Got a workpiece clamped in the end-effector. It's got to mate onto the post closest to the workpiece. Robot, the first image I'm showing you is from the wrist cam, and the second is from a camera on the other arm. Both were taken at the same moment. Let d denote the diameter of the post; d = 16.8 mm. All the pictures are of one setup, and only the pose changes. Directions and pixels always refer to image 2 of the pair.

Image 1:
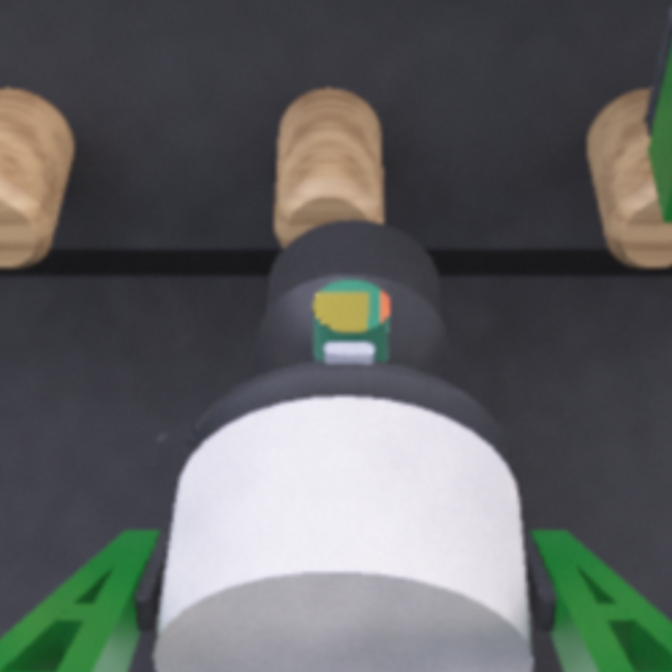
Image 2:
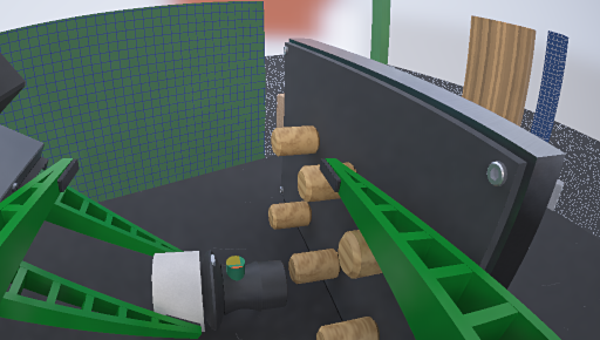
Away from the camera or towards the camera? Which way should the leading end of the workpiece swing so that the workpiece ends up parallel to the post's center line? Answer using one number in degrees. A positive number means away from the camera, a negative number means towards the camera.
1
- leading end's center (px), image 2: (281, 283)

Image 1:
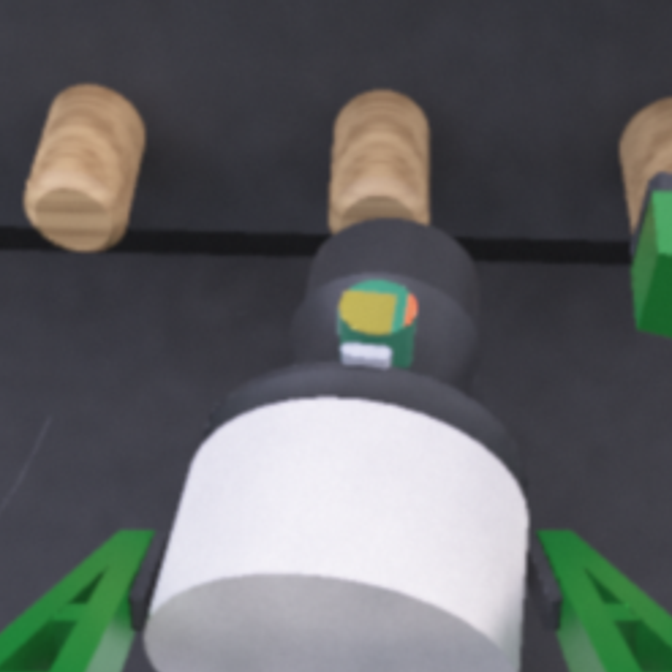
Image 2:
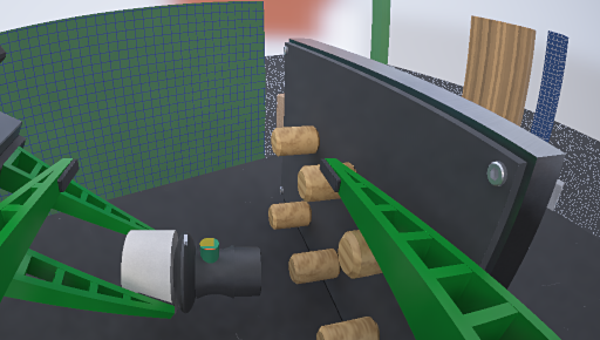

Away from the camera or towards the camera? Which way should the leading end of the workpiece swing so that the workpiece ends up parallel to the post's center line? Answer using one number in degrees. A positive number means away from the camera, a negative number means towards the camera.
3
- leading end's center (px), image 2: (258, 271)

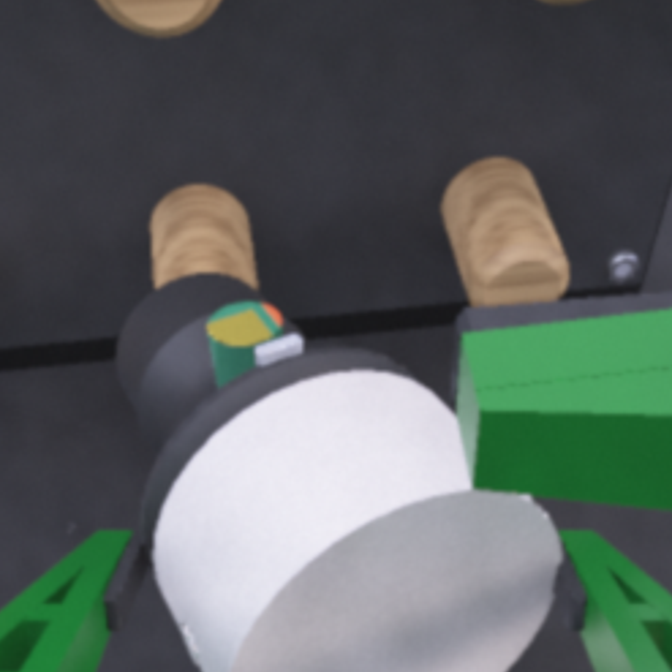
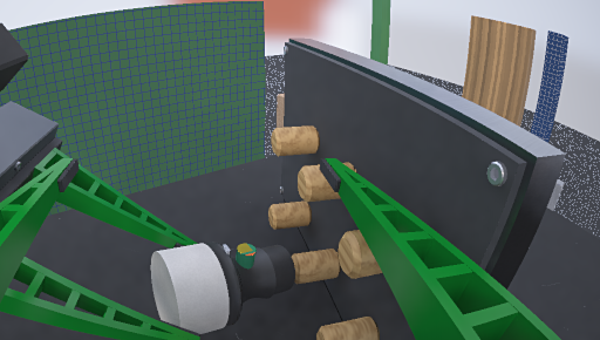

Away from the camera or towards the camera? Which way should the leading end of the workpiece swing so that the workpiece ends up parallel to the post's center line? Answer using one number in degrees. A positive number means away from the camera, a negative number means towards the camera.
-19
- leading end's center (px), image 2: (281, 267)

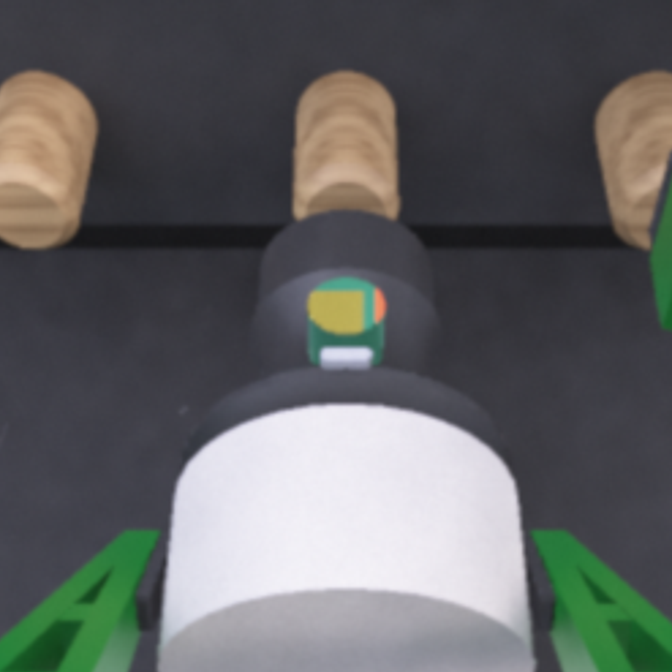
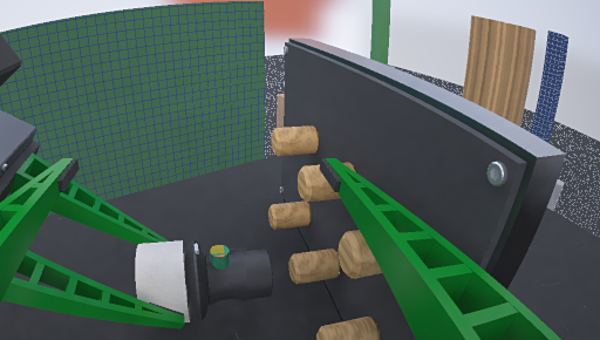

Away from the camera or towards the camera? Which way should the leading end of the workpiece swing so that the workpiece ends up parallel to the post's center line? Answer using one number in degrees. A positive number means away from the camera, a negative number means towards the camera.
0
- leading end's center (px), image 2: (267, 272)

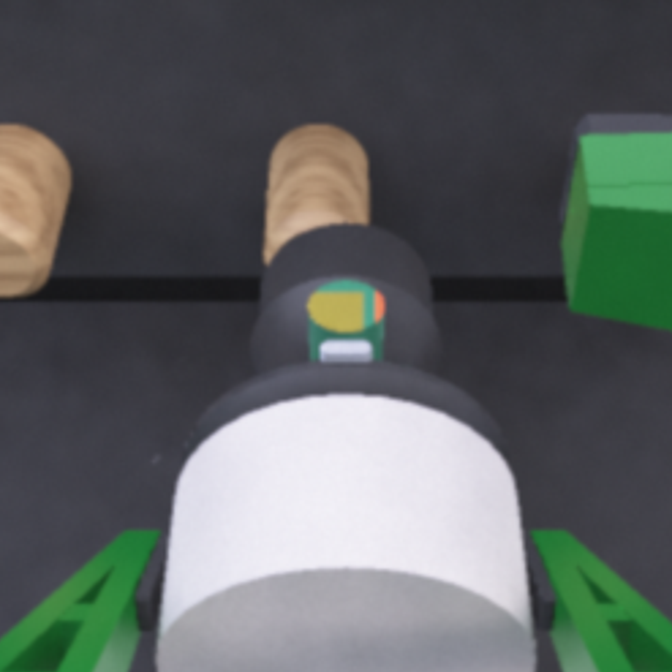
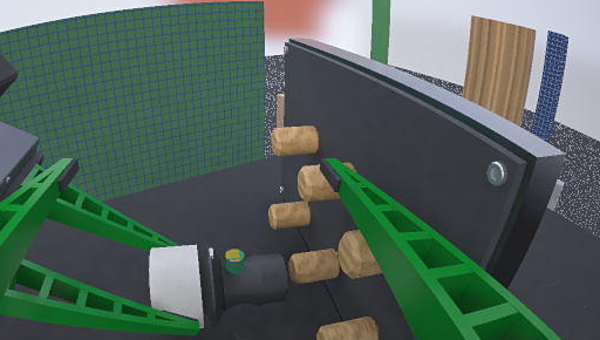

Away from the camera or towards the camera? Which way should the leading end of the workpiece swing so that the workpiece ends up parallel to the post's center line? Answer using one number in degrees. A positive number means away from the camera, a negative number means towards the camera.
0
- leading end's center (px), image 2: (281, 277)
